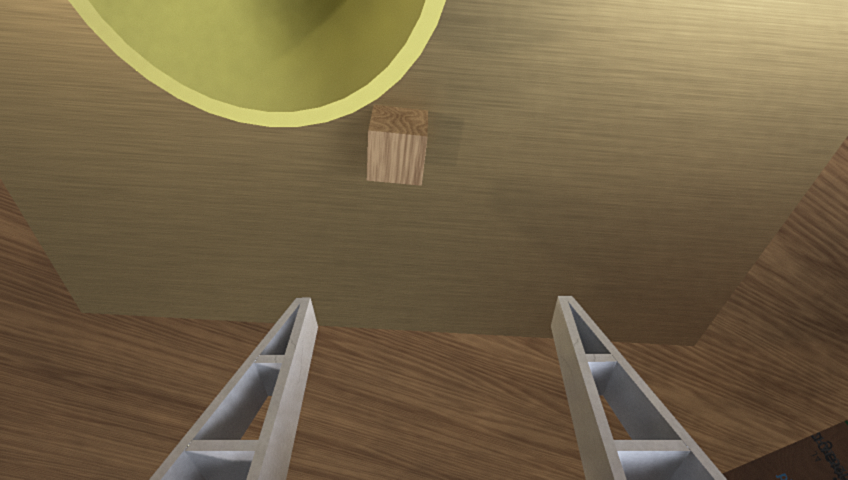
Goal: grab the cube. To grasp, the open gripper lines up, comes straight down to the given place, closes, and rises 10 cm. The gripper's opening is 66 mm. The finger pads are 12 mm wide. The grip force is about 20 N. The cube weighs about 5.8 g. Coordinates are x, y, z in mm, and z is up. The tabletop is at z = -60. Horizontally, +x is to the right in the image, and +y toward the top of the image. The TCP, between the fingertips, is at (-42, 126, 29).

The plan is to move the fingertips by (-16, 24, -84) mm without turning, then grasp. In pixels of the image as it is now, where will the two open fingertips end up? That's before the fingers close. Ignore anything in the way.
(303, 99) and (478, 97)

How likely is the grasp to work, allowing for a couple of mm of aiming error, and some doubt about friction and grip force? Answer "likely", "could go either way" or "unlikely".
could go either way
